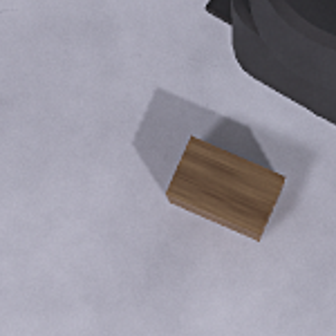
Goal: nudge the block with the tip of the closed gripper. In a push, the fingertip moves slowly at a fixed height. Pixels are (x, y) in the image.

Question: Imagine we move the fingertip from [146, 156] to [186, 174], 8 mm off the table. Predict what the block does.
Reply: It slides along with almost no turn.

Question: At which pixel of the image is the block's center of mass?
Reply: [226, 190]

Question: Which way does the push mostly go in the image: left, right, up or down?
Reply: right
